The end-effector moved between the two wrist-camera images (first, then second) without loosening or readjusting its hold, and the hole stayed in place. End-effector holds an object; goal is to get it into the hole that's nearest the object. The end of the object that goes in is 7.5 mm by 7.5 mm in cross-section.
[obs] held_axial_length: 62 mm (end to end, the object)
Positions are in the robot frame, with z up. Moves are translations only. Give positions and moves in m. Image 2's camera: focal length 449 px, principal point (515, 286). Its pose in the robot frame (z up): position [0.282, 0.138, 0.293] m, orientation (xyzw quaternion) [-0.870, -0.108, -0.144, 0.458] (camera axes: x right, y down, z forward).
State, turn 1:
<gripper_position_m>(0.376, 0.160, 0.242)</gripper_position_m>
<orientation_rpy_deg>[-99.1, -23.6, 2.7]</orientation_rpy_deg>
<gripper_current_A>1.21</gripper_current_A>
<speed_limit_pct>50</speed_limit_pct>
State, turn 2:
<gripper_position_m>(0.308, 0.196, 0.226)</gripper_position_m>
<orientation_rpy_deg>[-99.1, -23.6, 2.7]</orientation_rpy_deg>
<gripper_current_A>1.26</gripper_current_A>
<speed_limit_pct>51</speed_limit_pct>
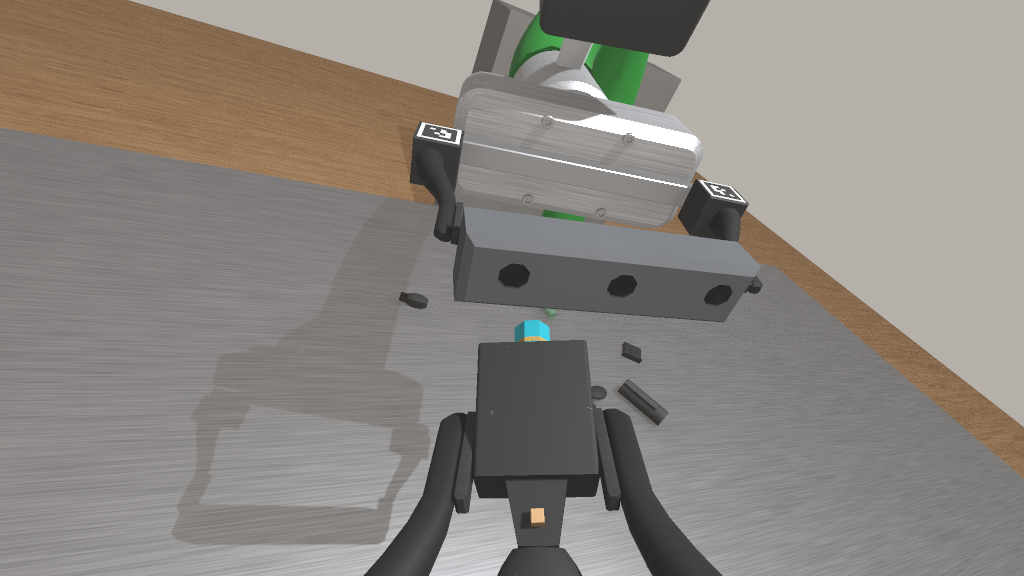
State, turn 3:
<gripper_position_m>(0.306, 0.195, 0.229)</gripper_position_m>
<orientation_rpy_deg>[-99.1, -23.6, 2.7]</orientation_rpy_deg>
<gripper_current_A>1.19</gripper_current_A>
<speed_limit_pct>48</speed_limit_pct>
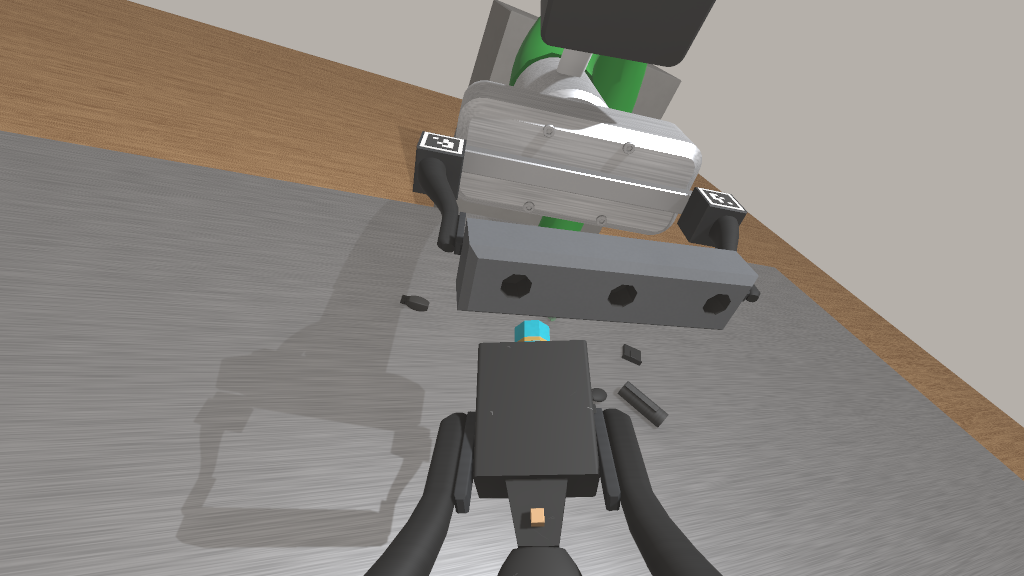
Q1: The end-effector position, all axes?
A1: (0.306, 0.195, 0.229)
